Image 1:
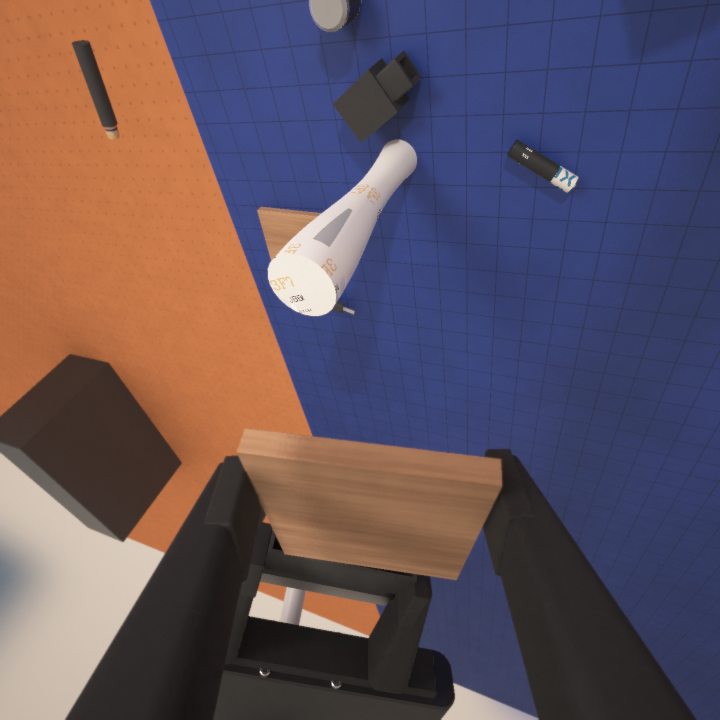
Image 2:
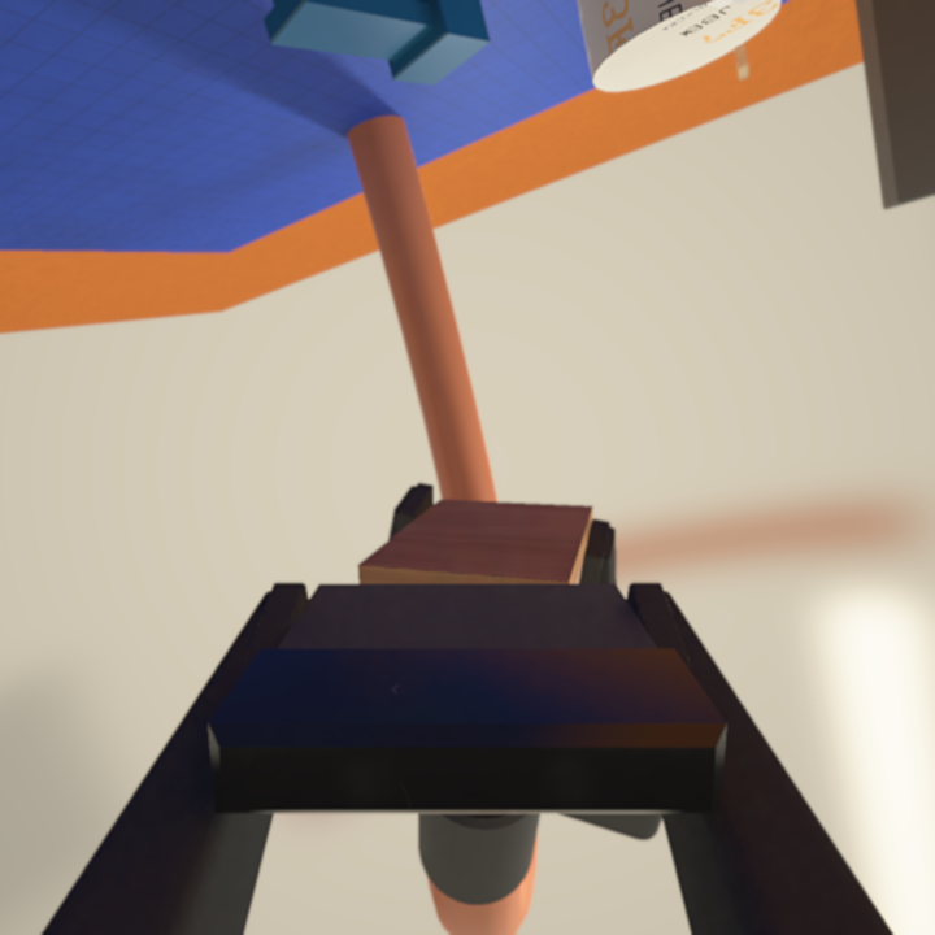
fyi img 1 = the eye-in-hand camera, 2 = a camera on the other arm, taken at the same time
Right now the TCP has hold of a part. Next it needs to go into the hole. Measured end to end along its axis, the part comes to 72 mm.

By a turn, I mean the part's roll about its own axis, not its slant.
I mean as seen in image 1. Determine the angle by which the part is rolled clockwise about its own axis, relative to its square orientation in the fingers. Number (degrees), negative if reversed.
9

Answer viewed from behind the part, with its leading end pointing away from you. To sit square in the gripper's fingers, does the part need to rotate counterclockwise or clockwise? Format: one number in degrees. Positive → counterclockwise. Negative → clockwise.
9

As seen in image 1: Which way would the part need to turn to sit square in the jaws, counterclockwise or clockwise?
Counterclockwise
